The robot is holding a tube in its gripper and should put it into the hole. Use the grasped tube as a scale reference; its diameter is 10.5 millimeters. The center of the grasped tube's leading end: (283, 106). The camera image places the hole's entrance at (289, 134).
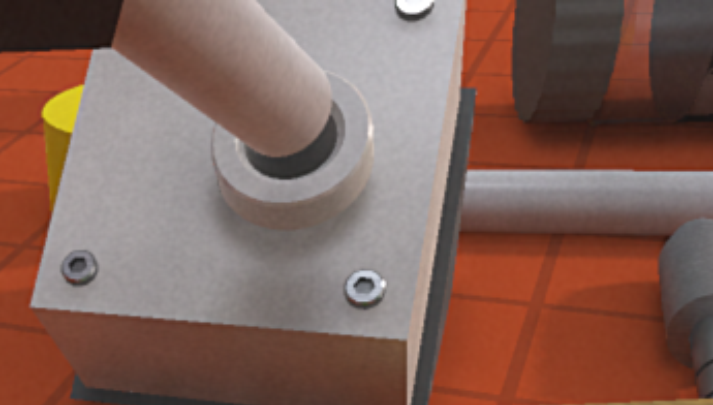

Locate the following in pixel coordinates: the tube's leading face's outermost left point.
(237, 123)
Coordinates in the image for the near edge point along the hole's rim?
(296, 174)
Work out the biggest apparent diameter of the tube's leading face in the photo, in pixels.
106
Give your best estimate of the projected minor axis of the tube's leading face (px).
88
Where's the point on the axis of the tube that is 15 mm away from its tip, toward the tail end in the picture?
(230, 61)
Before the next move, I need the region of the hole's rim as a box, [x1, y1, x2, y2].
[243, 94, 337, 175]
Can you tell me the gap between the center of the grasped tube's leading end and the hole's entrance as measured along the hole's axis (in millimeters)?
11.2
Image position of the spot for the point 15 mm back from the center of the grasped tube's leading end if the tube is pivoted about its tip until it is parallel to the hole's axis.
(267, 12)
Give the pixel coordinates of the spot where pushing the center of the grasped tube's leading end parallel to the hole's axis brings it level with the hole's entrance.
(293, 164)
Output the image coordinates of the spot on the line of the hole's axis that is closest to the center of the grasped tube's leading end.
(279, 74)
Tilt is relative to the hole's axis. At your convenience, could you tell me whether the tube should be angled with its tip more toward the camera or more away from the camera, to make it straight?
Toward
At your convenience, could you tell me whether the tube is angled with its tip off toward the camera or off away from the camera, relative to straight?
Away
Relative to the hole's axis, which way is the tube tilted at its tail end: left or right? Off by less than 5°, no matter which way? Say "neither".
left
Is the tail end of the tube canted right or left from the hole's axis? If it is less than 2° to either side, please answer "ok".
left
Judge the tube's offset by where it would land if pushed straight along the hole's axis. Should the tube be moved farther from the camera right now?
Yes
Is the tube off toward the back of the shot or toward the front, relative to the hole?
Toward the front
